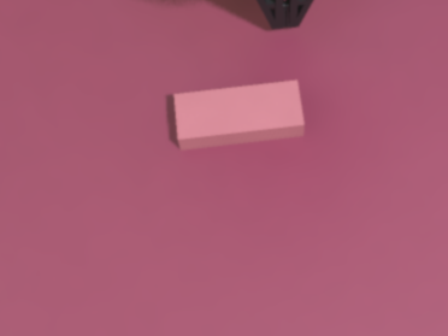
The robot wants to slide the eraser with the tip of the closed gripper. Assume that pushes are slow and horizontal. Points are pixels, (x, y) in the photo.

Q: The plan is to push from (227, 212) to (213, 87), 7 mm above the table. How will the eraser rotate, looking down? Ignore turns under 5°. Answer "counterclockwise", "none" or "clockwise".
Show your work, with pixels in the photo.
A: In the photo, it goes mostly up.
The center of mass is at (239, 115).
The push's line passes left of the center of mass.
Pushing up, left of the center of mass, turns it clockwise.
Answer: clockwise
